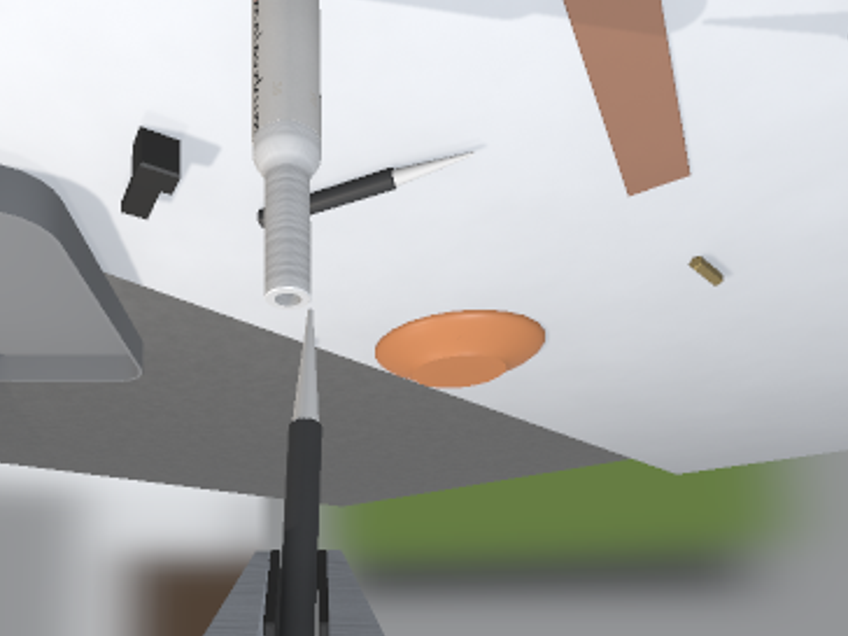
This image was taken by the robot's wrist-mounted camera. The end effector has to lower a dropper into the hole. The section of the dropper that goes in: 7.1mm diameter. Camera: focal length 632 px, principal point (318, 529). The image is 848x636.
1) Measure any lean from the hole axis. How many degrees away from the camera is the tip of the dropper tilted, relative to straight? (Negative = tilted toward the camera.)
9.0°

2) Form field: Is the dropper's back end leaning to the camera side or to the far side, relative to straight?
The back end leans 9.0° to the camera side.

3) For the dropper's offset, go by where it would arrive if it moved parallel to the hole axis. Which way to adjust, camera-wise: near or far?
Near.

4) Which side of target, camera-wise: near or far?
Far.

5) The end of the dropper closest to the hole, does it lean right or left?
It leans right.

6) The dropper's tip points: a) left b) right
b

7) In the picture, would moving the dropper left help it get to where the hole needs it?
Yes

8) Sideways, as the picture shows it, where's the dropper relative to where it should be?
Too far right
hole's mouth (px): (288, 299)
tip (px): (310, 310)
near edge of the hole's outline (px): (287, 293)
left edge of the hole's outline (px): (274, 299)
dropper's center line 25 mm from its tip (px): (306, 391)
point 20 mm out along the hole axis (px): (288, 370)
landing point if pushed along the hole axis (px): (310, 304)
